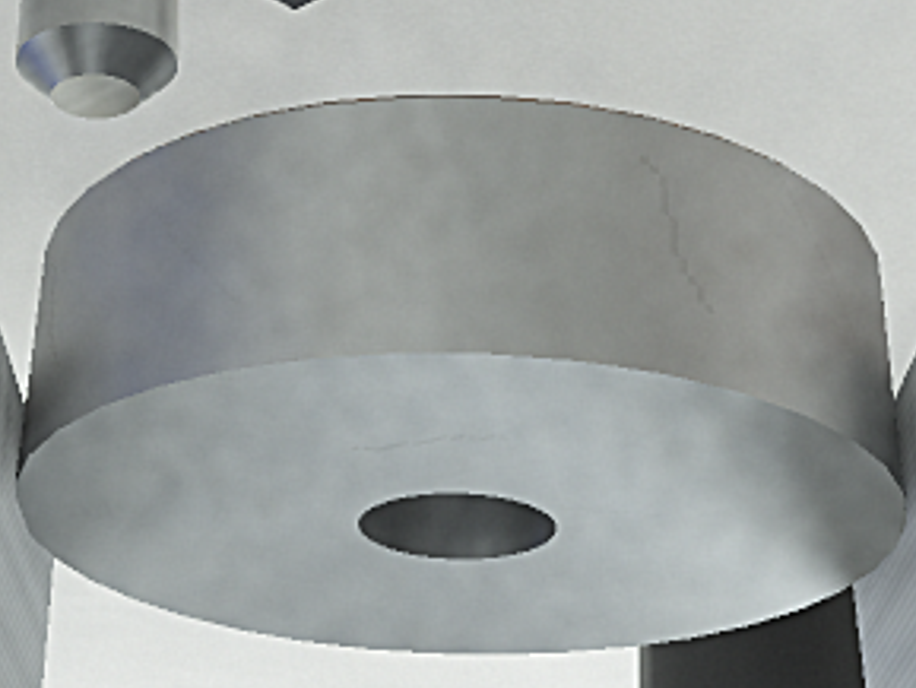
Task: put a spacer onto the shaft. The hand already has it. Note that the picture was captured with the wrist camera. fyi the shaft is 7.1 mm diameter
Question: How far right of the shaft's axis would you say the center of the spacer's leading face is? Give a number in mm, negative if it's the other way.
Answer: 15.8
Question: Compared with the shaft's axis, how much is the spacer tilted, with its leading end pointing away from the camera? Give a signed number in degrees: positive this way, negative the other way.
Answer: -1
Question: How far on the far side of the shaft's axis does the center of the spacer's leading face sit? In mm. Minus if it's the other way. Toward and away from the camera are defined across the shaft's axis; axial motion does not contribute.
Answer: 3.5
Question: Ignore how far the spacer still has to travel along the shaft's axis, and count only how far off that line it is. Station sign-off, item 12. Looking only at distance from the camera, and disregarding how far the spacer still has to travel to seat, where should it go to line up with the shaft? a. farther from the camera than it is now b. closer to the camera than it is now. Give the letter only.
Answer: b
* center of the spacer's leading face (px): x=459, y=292
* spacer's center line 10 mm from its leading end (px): x=457, y=523
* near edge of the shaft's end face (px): x=92, y=74
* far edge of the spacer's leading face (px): x=437, y=441
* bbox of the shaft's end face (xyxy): [50, 74, 139, 118]
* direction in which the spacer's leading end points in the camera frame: [0.03, -0.80, 0.60]
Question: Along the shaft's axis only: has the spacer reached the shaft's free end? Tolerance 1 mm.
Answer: no
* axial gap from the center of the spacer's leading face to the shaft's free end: 7.8 mm
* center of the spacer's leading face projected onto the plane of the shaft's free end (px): x=450, y=131
